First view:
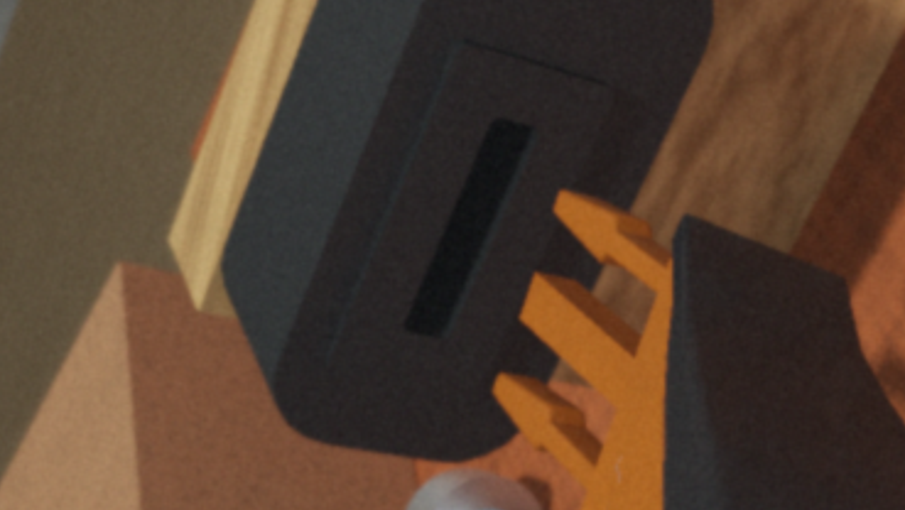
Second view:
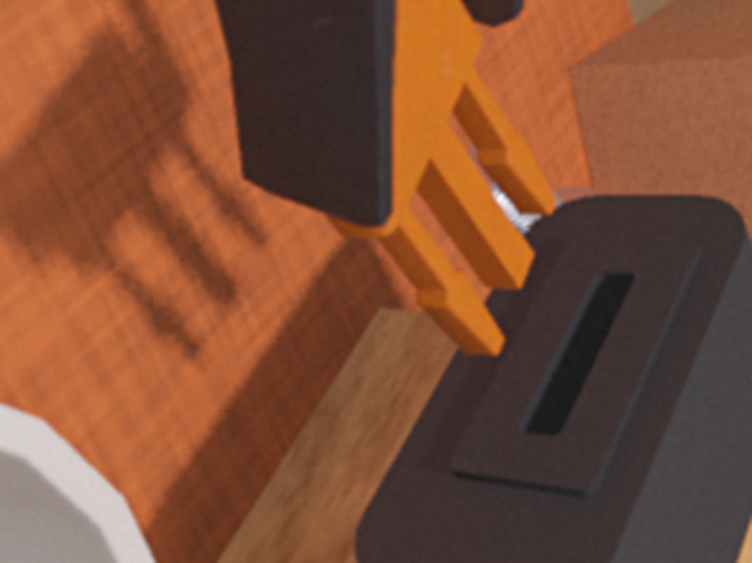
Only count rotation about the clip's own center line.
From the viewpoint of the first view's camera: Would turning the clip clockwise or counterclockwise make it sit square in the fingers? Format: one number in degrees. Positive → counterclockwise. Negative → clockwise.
0
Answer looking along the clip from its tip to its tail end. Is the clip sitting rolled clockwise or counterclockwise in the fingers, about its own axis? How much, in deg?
0°
